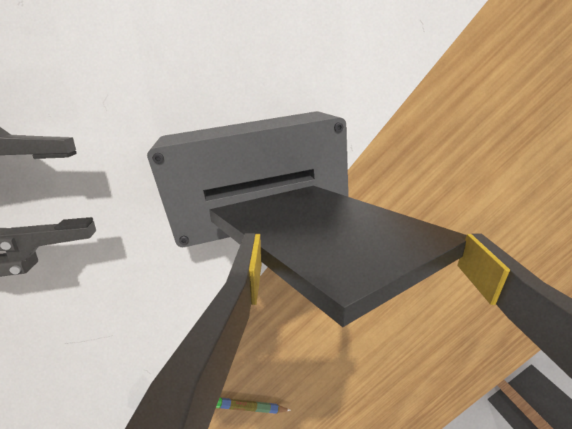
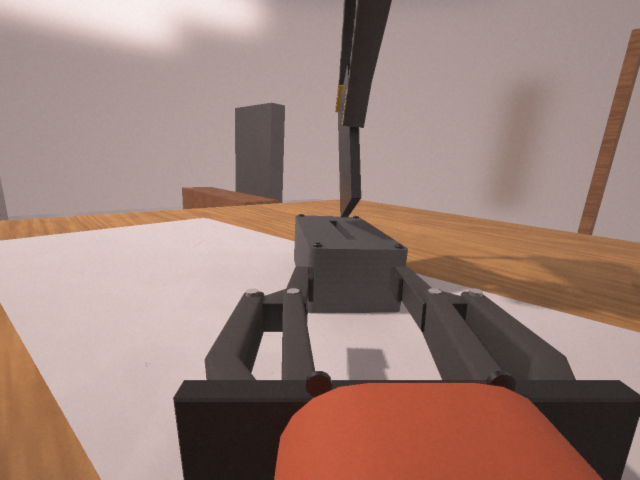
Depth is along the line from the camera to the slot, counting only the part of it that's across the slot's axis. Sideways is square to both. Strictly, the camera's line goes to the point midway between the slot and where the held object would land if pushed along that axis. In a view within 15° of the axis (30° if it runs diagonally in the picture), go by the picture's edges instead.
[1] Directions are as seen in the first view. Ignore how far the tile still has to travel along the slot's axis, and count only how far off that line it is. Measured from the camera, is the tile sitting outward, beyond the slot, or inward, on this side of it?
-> Outward
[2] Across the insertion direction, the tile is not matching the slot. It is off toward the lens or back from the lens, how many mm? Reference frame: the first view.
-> Back from the lens, 5.1 mm.
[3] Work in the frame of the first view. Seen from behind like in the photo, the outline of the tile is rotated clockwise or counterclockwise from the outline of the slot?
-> clockwise
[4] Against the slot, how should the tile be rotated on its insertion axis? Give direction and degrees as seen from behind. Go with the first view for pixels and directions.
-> Anticlockwise 6.6°
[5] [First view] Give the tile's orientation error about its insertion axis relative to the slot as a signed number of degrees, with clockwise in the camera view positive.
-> 6.6°
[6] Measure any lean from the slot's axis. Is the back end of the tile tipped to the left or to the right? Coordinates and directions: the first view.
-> right
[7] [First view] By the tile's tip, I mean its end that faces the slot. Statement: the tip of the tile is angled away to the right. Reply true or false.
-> false
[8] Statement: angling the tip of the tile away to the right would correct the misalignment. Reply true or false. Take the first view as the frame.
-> true
